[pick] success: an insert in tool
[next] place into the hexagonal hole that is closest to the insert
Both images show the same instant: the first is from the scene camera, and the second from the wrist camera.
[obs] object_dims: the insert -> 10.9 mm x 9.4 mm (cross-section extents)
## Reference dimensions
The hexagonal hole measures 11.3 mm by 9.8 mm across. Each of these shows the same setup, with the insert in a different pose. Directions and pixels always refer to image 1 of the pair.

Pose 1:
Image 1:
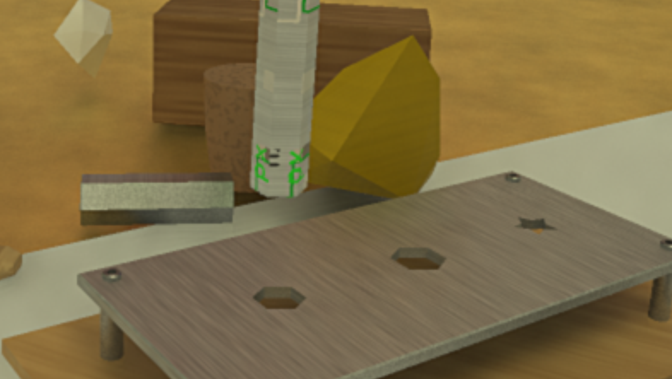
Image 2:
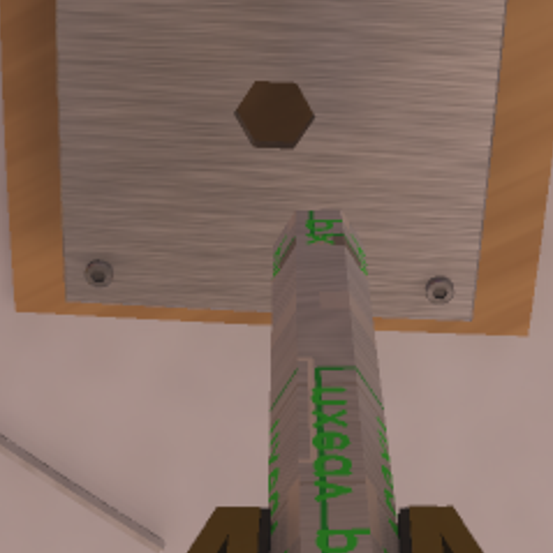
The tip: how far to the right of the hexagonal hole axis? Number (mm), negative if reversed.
-1.1
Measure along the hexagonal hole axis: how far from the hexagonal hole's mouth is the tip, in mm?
27.5 mm

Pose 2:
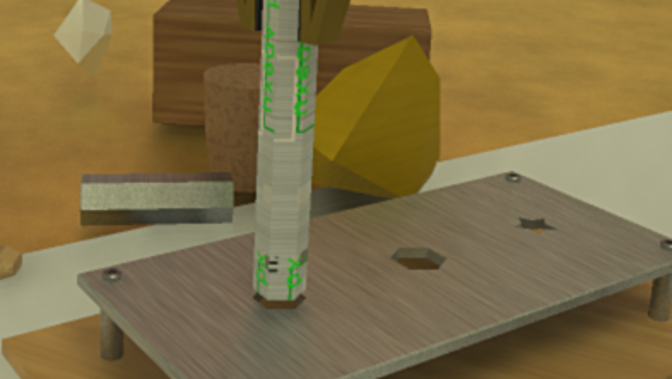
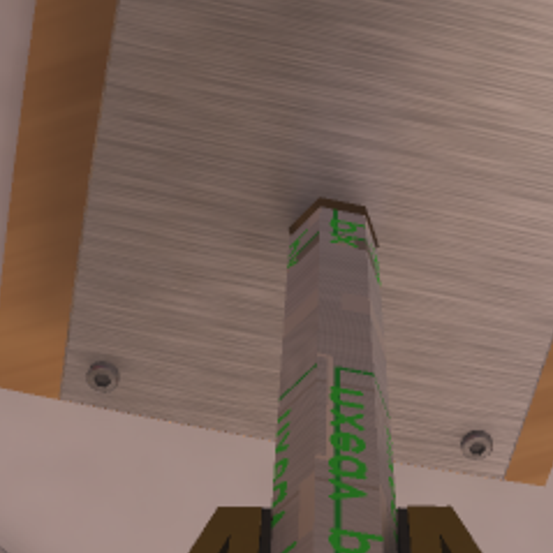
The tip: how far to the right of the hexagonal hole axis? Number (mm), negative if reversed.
-0.1
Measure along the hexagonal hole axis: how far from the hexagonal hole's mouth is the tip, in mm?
1.8 mm

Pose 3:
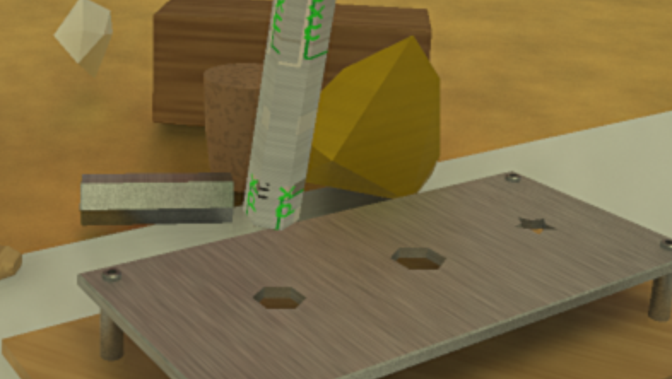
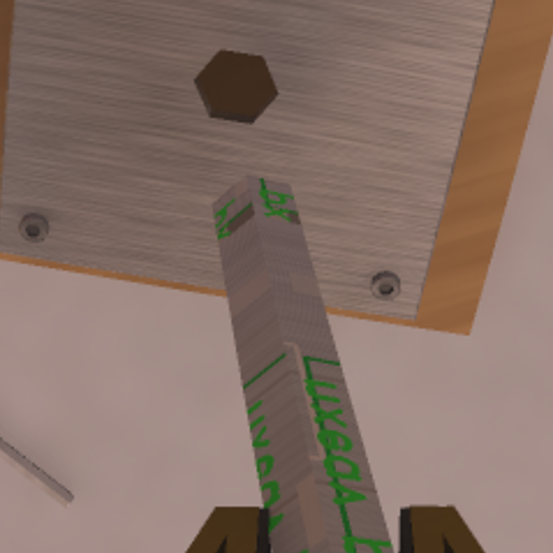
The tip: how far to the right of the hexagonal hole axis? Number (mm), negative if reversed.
-2.4
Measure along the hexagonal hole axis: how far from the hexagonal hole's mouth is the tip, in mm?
21.2 mm

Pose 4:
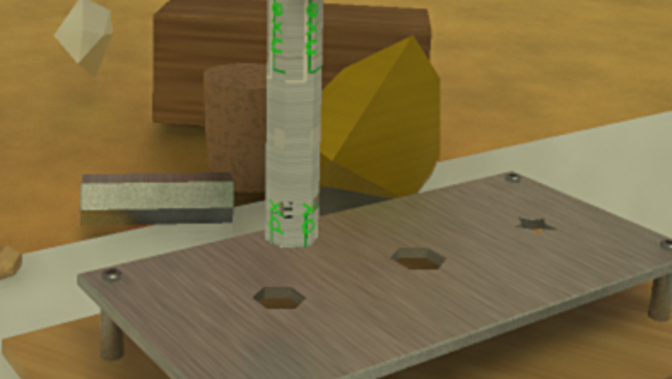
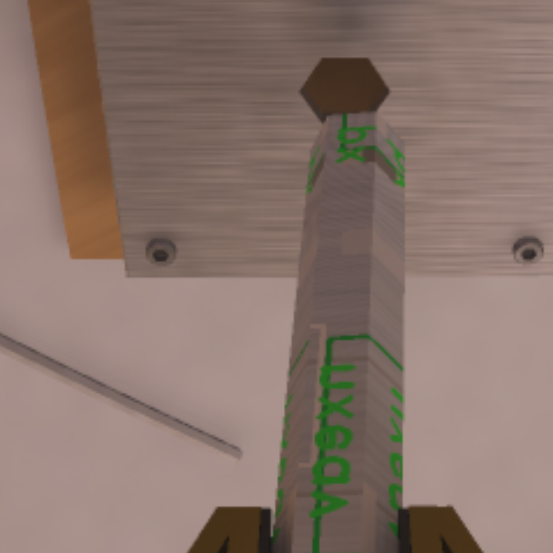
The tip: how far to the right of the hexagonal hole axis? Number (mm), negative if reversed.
+2.0
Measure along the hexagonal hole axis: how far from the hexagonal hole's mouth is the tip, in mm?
13.2 mm

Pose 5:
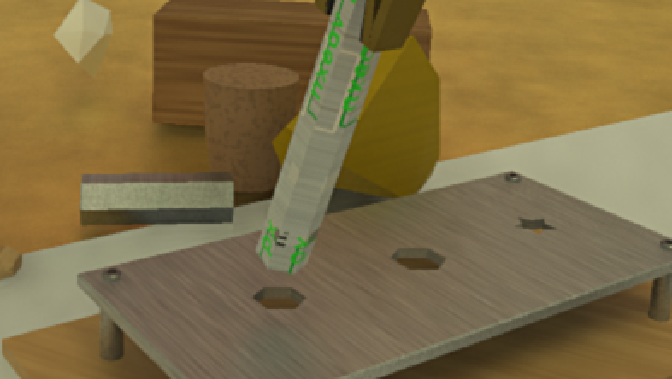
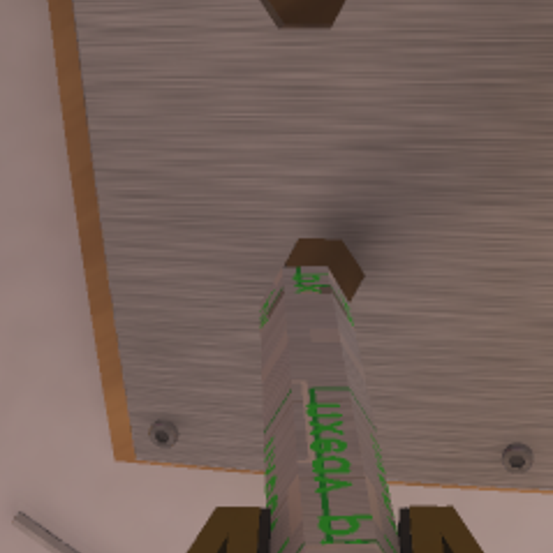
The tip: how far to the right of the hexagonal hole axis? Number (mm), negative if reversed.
0.0
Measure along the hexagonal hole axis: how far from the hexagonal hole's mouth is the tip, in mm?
8.8 mm
